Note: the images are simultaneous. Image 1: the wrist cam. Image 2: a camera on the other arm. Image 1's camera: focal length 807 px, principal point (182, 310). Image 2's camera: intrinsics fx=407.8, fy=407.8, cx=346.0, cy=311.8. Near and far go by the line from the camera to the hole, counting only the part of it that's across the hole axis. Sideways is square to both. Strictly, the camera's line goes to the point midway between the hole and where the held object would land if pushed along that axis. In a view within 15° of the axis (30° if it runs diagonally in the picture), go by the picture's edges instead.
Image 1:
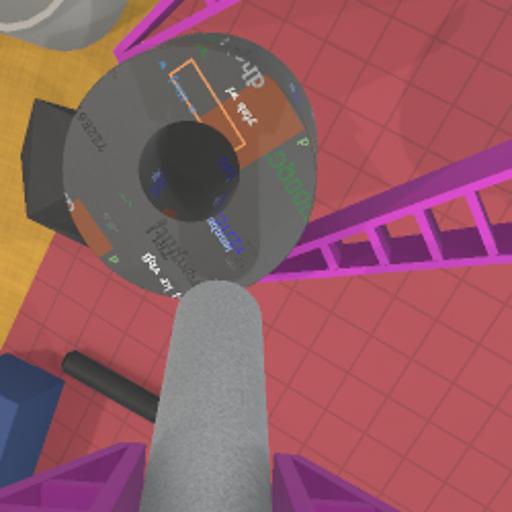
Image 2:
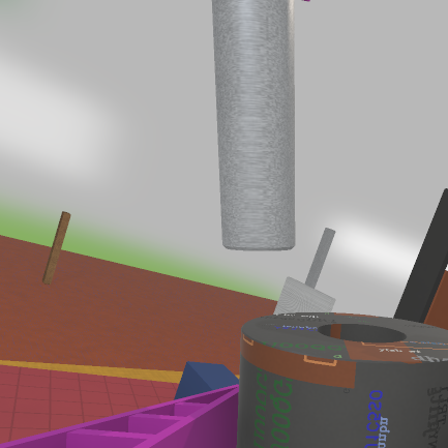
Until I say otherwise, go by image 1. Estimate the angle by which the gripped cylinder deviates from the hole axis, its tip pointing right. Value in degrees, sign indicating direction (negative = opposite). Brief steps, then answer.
Tip at (218, 318)
50 mm back along its center line: (209, 452)
If it were straight, that would be at (179, 448)
The difference has a component of 28.9 px right
At about 6.58 px/mm, that's 28.9 / 6.58 = 4.4 mm
Its tail end leans asin(4.4 / 50) = 5° that way, so its tip points left
So: -5

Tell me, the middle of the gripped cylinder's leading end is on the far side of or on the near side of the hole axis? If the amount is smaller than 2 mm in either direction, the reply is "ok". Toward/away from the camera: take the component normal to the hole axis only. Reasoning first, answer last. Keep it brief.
Image 1: tip at (218, 318), hole at (188, 172)
Image 2: tip at (259, 248), hole at (361, 332)
Let g be the gap along the axis, d the offset away from image 1's camera, and s the offset to the right in image 1
s ≈ 18.2 mm
In image 1 it looks 21.6 mm out along the axis: 0.27 g + 0.95 d - 0.18 s = 21.6
In image 2 it looks 18.9 mm out along the axis: 0.98 g + 0.14 d - 0.13 s = 18.9
Solving: g = 18.7 mm, d = 20.9 mm
So: far side

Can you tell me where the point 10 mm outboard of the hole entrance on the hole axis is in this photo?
(181, 183)

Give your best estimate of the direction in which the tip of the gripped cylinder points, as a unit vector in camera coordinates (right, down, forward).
[0.07, -0.40, 0.92]

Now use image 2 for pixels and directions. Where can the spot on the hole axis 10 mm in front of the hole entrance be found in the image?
(365, 292)

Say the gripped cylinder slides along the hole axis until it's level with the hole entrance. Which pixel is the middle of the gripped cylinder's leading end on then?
(256, 320)

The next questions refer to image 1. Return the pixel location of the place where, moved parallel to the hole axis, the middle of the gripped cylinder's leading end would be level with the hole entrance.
(227, 286)
